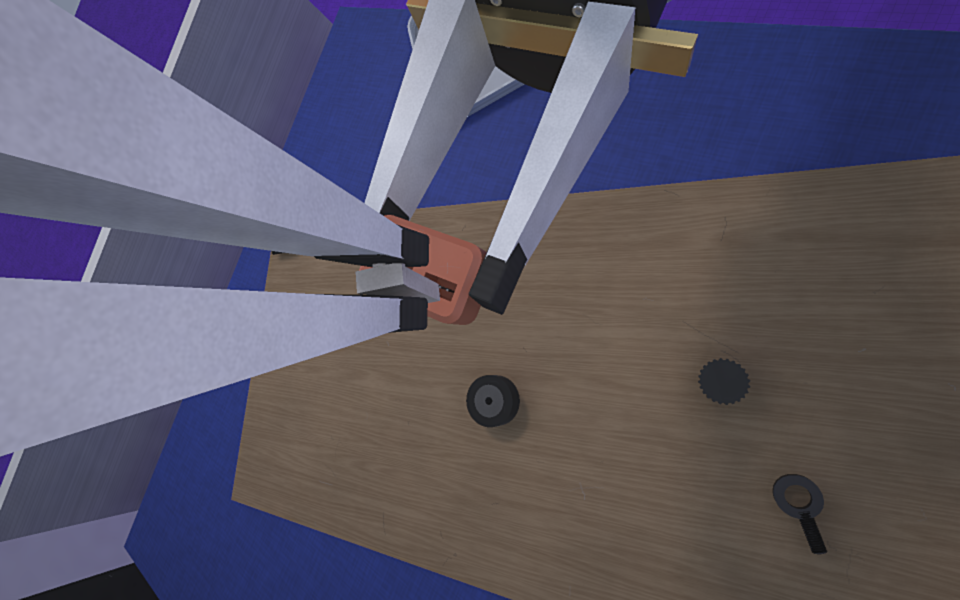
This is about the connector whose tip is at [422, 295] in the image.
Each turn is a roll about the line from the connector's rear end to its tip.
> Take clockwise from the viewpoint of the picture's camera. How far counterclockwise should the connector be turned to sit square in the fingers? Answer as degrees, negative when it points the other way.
-11

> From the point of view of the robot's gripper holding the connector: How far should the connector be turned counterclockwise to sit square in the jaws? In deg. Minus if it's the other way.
-11
